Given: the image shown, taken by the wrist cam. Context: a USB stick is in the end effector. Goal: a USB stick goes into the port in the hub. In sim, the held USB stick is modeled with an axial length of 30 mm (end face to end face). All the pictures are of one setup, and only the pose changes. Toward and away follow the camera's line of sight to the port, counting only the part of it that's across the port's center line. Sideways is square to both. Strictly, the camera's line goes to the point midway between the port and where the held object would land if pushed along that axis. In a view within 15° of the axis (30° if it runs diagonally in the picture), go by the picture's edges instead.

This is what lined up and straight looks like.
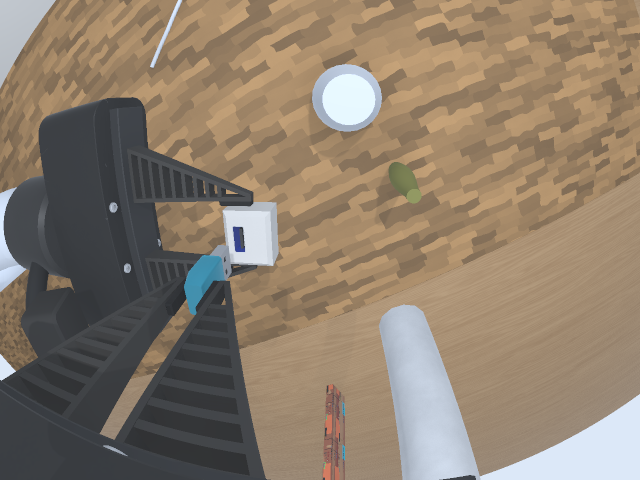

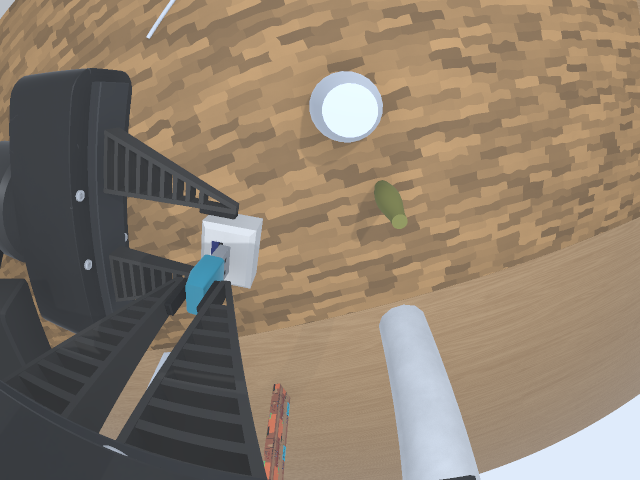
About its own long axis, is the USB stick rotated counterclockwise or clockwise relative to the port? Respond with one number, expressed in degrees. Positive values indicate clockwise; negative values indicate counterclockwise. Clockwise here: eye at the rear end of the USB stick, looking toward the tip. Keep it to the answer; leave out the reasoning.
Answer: 0

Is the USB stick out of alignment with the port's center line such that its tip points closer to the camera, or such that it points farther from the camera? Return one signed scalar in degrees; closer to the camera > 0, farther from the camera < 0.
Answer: +2

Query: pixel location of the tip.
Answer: (224, 258)

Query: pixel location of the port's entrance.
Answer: (216, 255)

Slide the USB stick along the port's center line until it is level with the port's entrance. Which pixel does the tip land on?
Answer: (224, 258)

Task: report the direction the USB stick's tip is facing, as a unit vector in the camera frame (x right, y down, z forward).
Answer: [0.04, -0.40, 0.92]

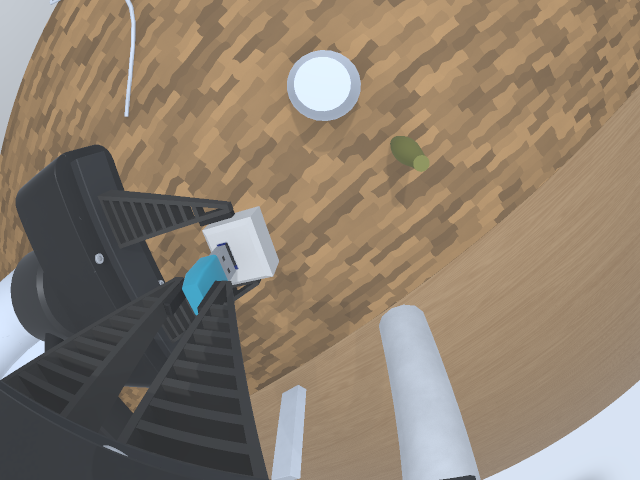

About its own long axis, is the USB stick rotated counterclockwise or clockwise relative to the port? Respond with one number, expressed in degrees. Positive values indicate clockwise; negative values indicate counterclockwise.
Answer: 0

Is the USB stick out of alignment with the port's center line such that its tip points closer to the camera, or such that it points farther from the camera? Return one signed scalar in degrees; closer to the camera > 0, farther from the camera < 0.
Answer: 0

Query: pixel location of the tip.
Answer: (225, 259)

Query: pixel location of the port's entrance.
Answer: (227, 256)

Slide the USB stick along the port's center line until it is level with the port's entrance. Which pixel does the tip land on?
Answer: (227, 257)

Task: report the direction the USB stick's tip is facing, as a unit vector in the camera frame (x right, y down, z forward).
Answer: [0.04, -0.39, 0.92]

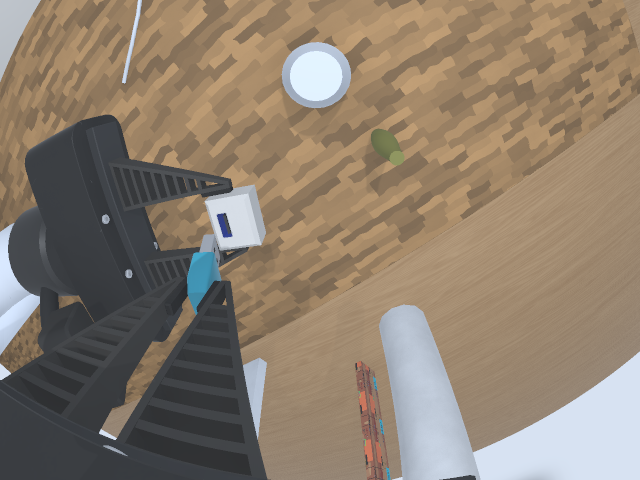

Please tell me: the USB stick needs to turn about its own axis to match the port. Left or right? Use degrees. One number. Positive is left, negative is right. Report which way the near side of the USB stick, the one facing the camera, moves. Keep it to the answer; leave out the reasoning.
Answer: +9

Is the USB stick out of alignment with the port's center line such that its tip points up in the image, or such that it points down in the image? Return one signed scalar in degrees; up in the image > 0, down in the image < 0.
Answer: +11

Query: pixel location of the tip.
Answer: (212, 246)

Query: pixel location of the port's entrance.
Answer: (224, 225)

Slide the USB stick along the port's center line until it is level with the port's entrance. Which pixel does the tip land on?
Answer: (230, 219)

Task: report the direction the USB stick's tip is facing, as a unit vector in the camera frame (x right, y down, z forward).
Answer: [-0.15, -0.62, 0.77]

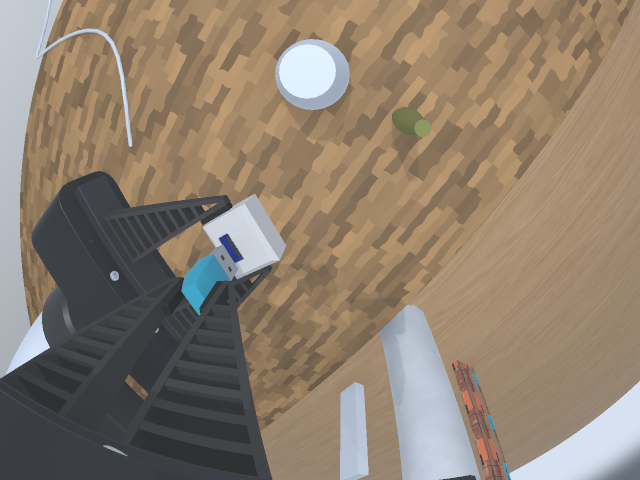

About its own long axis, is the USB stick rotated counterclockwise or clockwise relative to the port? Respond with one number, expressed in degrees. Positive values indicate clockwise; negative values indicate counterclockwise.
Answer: +2

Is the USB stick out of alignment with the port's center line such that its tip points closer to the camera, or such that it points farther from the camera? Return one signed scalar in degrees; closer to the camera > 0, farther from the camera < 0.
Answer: -2

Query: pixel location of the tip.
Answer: (226, 258)

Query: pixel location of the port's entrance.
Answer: (231, 248)

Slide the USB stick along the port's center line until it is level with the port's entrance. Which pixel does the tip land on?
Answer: (229, 254)

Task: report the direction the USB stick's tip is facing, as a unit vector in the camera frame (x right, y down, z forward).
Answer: [0.04, -0.40, 0.92]

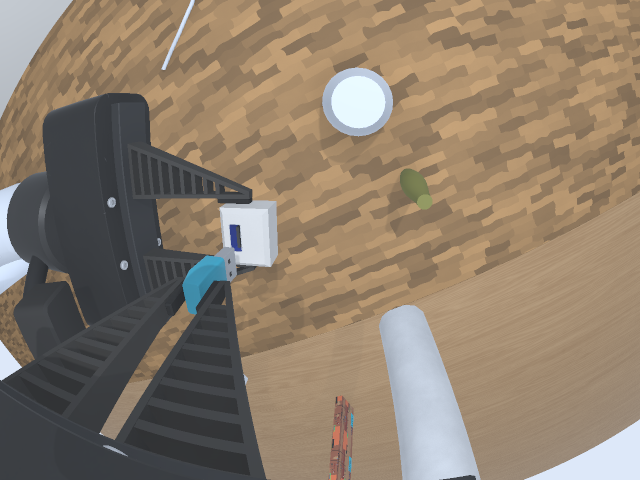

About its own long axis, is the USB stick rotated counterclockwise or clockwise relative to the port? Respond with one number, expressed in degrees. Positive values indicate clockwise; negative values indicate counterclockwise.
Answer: 0

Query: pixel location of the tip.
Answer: (230, 260)

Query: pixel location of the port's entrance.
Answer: (235, 238)

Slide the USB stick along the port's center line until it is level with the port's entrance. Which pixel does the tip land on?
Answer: (242, 247)

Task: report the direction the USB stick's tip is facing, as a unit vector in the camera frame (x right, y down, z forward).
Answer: [0.15, -0.36, 0.92]

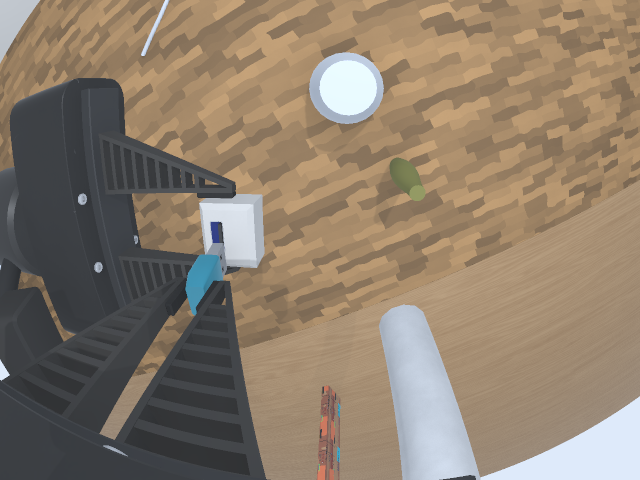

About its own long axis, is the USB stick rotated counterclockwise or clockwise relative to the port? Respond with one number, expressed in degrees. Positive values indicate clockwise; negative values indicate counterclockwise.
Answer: -1

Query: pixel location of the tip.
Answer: (220, 256)

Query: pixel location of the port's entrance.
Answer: (217, 236)

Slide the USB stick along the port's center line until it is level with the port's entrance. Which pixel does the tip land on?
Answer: (220, 255)

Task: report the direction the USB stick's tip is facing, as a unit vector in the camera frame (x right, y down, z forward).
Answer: [-0.05, -0.45, 0.89]

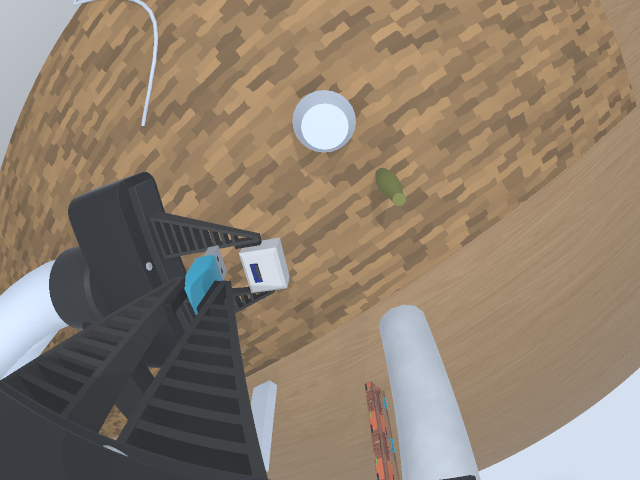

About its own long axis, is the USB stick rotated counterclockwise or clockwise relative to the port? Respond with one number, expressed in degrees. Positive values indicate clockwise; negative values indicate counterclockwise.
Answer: +1

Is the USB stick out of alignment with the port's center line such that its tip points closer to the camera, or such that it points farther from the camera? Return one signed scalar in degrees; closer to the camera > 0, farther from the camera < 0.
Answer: -4

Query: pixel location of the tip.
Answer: (217, 259)

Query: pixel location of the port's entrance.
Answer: (256, 273)

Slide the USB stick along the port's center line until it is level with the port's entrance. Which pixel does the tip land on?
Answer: (244, 221)

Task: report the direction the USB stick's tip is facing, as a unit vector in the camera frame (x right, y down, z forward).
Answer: [-0.11, -0.38, 0.92]
